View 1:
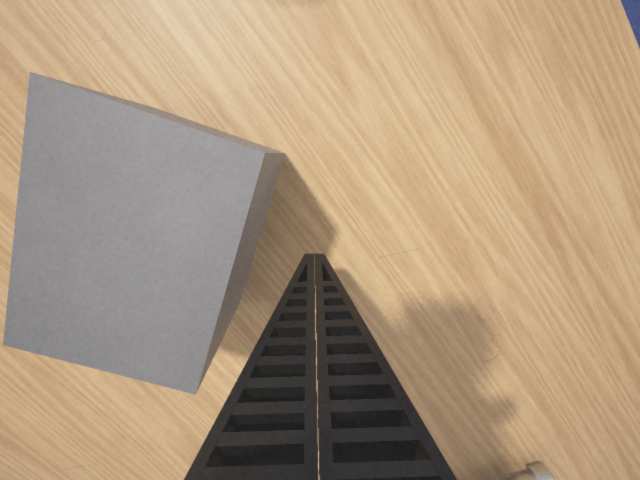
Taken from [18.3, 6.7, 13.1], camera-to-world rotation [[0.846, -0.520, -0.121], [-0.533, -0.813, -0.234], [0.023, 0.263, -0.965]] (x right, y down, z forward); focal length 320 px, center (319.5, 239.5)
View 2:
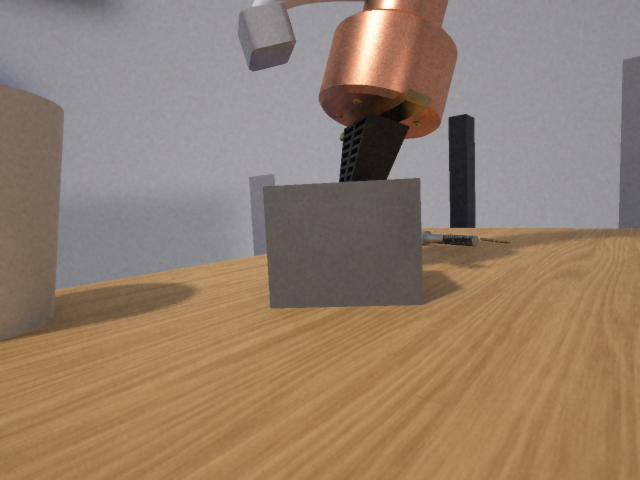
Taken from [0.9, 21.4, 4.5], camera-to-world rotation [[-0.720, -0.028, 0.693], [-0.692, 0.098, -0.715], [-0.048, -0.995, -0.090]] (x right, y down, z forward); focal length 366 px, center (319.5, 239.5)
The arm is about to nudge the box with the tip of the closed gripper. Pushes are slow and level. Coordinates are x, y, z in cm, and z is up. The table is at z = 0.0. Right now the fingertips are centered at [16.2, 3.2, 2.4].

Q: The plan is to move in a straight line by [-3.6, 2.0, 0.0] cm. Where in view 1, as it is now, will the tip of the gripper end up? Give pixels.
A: [200, 279]

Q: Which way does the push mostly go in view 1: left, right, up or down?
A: left

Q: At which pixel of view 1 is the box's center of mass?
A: [172, 229]

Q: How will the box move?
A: It slides, and turns clockwise by about 30° (seen from above).

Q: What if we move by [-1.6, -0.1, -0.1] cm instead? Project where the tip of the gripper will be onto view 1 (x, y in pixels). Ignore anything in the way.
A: [279, 295]
